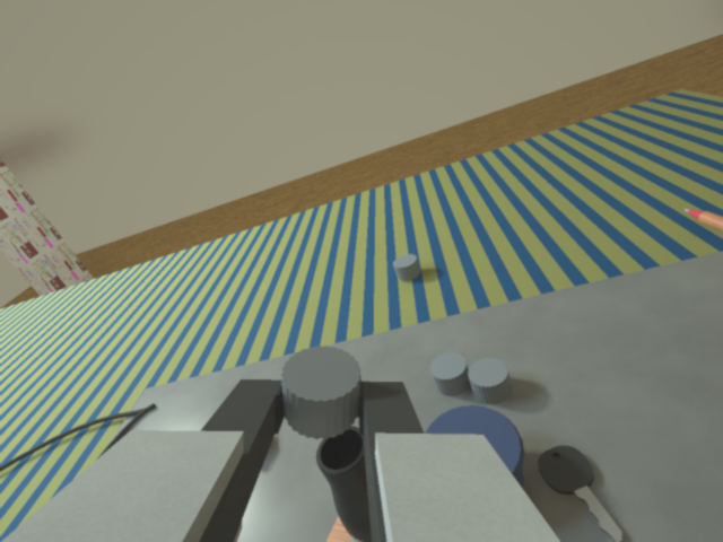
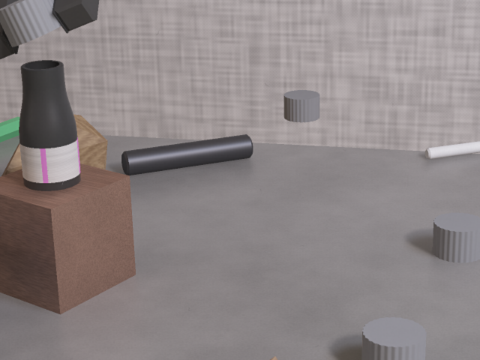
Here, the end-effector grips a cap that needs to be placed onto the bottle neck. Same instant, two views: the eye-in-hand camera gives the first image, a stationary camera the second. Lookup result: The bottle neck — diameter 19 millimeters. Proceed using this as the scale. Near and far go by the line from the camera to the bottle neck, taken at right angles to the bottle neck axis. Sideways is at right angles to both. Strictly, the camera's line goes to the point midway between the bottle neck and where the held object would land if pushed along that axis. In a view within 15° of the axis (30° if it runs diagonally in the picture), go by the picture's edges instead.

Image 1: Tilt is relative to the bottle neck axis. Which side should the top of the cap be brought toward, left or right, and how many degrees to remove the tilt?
Left, 20°

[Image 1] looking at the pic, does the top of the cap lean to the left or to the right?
right

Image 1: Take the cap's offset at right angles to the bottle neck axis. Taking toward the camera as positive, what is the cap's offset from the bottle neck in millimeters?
-5.7 mm

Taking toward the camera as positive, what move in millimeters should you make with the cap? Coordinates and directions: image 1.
5.7 mm

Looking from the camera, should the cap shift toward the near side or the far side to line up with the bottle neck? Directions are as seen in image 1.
Near side
